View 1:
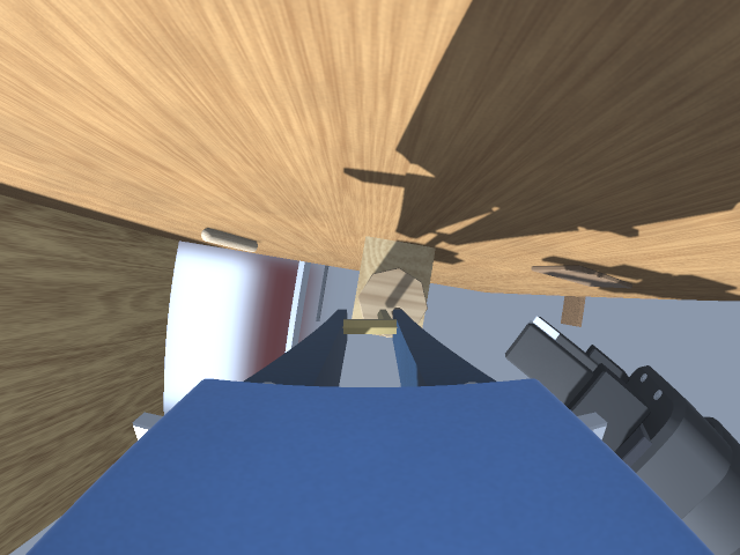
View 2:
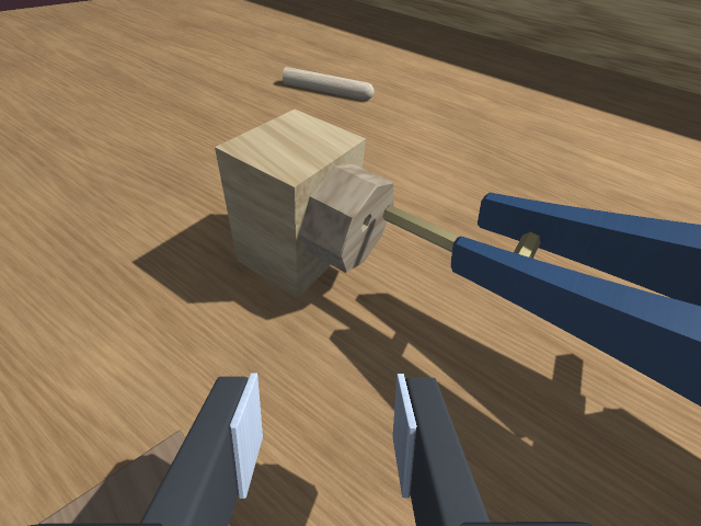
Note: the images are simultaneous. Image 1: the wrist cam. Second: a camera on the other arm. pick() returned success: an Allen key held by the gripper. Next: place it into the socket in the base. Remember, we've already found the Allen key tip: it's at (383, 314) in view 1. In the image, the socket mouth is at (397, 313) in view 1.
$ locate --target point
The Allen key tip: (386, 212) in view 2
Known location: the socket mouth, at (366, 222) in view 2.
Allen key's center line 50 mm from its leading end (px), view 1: (387, 326)
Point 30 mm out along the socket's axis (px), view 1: (402, 317)
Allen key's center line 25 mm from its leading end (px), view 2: (444, 239)
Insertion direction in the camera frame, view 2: [-0.83, -0.46, 0.32]
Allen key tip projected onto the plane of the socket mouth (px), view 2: (378, 208)
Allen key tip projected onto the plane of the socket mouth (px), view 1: (382, 314)
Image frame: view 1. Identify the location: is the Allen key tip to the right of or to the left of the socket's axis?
Left
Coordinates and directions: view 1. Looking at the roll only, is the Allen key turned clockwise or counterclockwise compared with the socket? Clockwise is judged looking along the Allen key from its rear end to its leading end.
Counterclockwise
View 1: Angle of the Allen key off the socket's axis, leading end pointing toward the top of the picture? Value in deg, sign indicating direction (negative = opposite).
1
